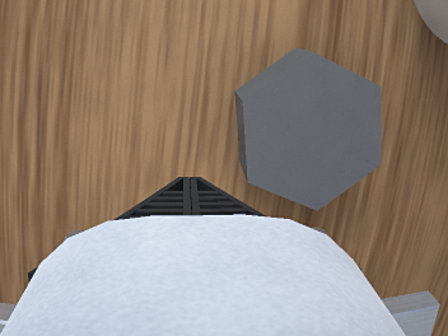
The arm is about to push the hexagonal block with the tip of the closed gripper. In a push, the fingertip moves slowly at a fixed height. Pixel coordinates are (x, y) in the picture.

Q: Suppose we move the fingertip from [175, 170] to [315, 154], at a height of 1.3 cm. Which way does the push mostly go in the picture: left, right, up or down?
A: right

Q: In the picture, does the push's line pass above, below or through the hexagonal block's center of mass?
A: Below it

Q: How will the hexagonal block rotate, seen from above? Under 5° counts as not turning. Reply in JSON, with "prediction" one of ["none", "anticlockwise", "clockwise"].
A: {"prediction": "anticlockwise"}
